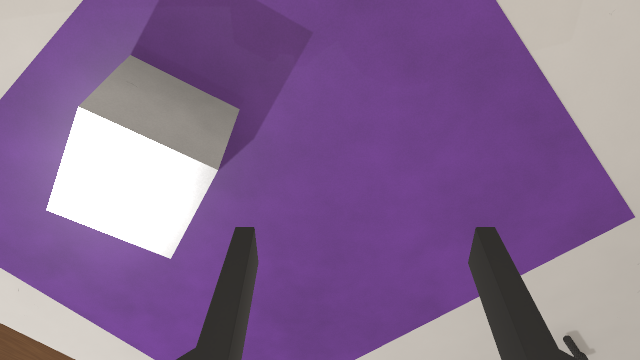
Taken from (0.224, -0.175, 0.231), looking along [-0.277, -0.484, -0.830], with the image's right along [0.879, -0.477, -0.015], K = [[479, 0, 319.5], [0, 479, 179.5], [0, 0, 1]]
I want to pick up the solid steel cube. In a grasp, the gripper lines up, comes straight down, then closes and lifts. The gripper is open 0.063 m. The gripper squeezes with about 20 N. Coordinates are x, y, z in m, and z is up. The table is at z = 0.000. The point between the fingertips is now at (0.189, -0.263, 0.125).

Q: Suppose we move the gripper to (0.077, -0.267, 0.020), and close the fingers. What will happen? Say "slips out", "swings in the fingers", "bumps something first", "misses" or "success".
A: slips out

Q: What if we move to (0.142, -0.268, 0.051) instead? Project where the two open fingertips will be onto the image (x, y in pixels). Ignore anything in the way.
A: (196, 179) and (335, 179)

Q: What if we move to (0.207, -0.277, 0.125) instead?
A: (333, 255) and (546, 256)

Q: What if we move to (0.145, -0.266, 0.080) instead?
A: (182, 212) and (340, 212)

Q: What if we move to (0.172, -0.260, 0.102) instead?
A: (219, 210) and (404, 210)

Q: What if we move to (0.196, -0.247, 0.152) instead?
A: (228, 265) and (506, 265)

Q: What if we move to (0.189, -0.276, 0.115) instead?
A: (281, 251) and (477, 252)

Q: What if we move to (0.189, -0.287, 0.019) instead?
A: (308, 134) and (433, 133)
